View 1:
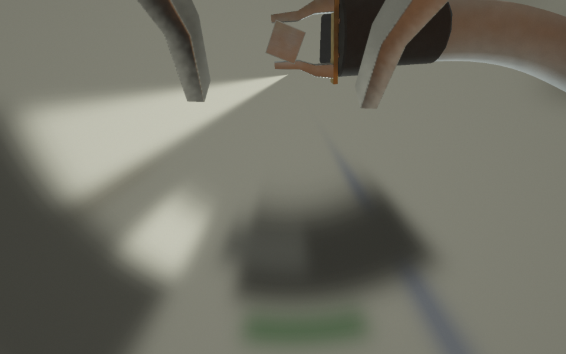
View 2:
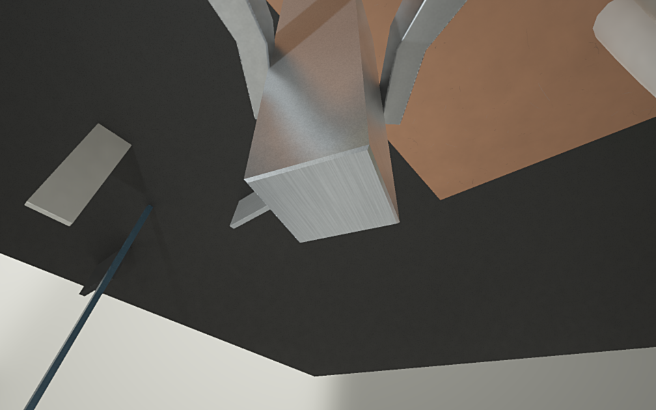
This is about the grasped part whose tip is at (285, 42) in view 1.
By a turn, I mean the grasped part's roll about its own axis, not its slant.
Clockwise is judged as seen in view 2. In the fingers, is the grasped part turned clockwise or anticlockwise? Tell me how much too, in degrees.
24° anticlockwise
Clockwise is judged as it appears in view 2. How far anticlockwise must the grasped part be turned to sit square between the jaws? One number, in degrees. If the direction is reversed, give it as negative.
-24
